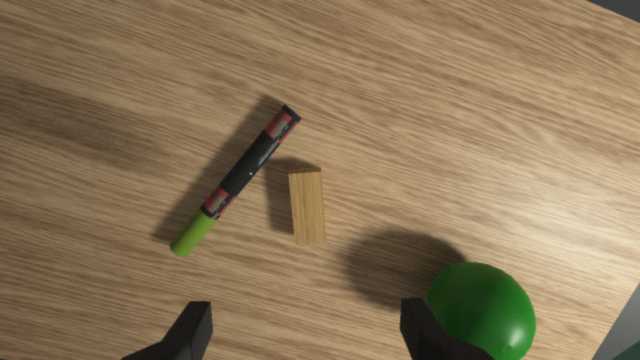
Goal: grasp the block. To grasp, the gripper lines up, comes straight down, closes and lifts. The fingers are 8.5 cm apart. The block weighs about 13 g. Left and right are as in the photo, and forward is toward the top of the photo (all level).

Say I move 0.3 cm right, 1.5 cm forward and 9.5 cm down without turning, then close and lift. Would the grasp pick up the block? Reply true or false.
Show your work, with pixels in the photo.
Open fingertips: (253, 213) and (369, 212)
Their height above the table: 2.2 cm
Way in: clear.
Between the pads: nothing. They close 0.6 cm short of it.
Answer: false
